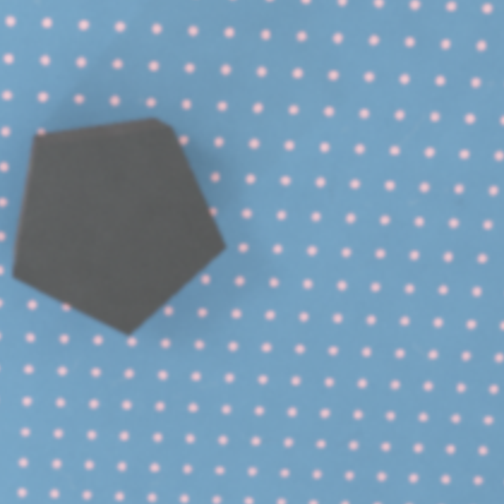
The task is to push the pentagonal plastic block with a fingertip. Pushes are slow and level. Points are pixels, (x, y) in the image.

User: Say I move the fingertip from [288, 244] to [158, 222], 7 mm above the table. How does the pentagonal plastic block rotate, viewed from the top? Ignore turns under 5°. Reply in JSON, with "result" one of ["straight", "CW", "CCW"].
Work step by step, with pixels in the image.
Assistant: In the image, it goes mostly left.
The center of mass is at [109, 217]. Projected to the push's height, it's at [106, 211].
The push's line passes through the center of mass.
Pushing left, through the center of mass, slides it with almost no turn.
Answer: {"result": "straight"}
